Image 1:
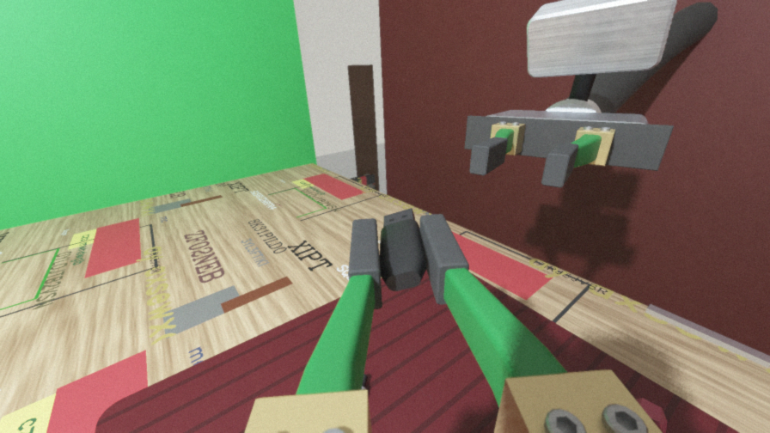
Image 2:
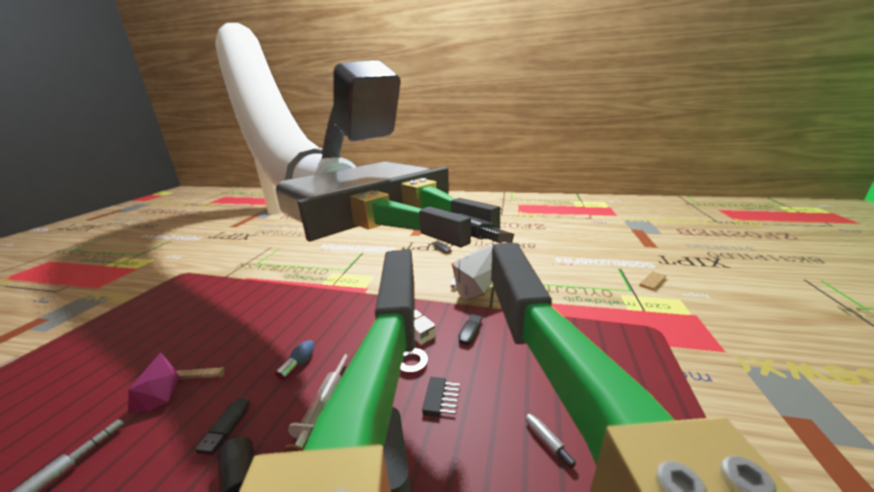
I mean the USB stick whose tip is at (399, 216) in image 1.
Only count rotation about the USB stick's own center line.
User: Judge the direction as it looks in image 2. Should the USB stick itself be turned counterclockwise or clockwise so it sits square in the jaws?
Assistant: Counterclockwise
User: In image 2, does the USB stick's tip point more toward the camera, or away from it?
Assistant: Toward
